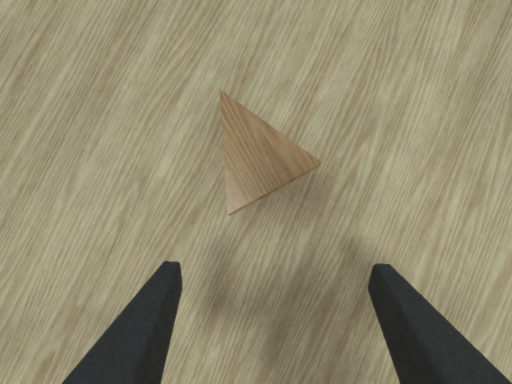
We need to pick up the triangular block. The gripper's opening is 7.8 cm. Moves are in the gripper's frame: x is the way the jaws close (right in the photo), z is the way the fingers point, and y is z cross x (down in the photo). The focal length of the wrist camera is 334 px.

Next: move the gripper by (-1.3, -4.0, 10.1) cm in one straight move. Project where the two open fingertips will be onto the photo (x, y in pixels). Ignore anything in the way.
(186, 112) and (311, 114)

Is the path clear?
Yes.

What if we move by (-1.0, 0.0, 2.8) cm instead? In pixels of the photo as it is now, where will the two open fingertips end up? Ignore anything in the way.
(172, 233) and (332, 235)

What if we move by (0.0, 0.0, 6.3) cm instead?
(202, 198) and (337, 200)
